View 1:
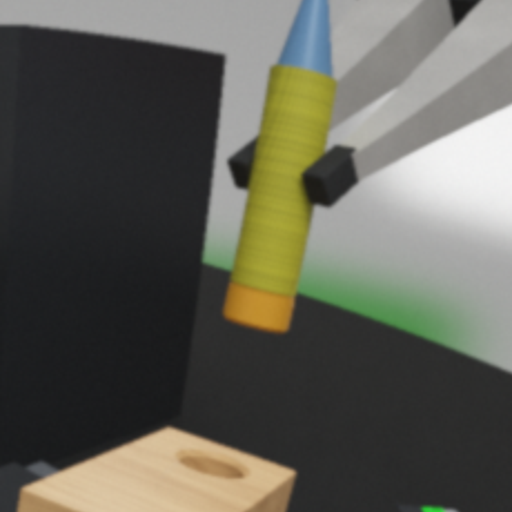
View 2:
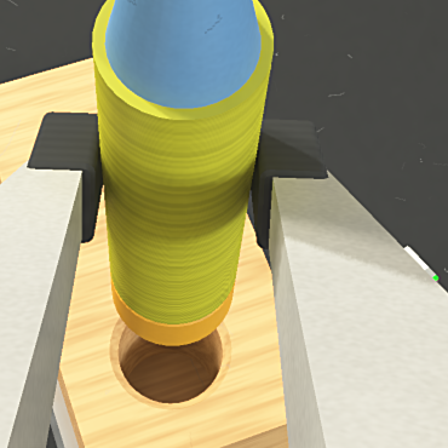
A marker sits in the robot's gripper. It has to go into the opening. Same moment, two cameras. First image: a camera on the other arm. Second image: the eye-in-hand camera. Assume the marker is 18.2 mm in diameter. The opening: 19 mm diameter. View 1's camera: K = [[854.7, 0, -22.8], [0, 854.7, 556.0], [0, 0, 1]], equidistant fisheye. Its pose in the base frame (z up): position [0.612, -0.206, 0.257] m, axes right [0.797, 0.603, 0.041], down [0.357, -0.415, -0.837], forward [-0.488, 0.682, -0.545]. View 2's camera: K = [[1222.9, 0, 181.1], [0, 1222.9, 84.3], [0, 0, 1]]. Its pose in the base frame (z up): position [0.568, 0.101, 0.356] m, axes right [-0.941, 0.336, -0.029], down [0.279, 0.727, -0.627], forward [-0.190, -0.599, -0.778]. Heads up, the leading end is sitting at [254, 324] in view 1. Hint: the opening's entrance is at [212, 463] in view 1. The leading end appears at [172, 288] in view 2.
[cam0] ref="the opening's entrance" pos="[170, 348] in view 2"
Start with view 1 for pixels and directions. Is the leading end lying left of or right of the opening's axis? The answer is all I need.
right
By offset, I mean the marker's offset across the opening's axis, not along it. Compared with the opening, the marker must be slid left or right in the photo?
Left
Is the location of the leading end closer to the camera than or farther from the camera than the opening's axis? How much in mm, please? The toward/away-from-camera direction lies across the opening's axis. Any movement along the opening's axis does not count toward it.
farther, 3.6 mm
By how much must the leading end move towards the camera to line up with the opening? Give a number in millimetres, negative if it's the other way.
+3.6
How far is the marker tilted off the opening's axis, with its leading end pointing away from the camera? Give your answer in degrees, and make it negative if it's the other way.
-1
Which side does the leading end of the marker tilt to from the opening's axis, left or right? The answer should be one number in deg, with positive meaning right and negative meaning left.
-1
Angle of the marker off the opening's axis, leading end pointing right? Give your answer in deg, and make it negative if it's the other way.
-1
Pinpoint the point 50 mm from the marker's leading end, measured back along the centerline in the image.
[291, 145]
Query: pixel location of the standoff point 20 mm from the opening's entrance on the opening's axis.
[228, 395]
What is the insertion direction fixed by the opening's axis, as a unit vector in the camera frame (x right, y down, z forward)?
[-0.13, 0.89, 0.44]
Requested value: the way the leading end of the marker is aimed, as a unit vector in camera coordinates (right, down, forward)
[-0.14, 0.89, 0.43]
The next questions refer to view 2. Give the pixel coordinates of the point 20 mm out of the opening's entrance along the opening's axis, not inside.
[171, 308]
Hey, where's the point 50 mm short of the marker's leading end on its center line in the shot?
[179, 133]
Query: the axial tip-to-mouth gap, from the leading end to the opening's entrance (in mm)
40.3 mm
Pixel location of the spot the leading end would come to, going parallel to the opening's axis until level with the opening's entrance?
[169, 373]
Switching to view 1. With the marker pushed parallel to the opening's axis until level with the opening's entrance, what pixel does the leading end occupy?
[223, 462]
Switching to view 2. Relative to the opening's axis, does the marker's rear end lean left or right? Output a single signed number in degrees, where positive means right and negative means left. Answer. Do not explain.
0
